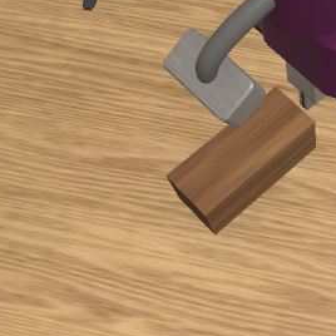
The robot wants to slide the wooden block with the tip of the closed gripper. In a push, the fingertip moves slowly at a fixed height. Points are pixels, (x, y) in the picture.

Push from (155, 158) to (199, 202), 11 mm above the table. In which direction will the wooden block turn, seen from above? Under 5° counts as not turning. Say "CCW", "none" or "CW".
CCW
